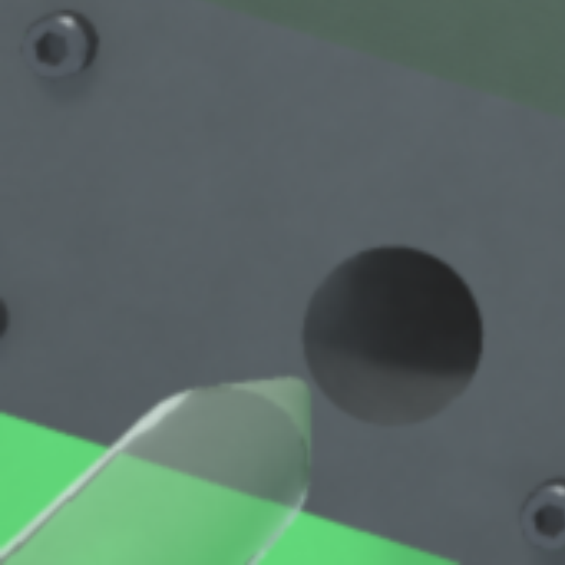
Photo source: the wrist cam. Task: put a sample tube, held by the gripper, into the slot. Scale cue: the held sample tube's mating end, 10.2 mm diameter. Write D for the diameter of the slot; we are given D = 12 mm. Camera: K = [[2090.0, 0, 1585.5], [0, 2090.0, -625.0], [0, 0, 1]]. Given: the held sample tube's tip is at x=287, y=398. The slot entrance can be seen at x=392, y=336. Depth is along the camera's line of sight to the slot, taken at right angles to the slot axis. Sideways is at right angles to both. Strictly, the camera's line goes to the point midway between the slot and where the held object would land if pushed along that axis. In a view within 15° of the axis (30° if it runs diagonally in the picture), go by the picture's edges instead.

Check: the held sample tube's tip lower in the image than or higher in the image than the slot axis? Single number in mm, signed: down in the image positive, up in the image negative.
-1.1
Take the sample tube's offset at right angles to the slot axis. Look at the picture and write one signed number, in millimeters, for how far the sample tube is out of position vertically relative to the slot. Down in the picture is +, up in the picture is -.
-1.1 mm
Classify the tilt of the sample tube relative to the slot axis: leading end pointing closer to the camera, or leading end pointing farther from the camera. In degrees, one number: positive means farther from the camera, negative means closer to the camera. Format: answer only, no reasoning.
7
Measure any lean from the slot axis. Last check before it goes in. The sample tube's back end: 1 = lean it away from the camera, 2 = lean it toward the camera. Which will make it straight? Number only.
1
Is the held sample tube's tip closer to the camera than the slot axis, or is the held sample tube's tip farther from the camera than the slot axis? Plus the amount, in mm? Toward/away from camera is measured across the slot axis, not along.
1.0 mm closer
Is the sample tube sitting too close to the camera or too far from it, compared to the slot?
Too close
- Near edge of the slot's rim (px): x=463, y=279
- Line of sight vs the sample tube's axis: 32 degrees
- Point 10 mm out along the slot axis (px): x=300, y=411
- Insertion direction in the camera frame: [0.00, 0.00, 1.00]
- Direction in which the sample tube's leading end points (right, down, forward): [-0.15, 0.00, 0.99]
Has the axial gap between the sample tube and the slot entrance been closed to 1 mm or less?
No
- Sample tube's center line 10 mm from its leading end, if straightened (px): x=177, y=485
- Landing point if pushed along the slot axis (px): x=394, y=314
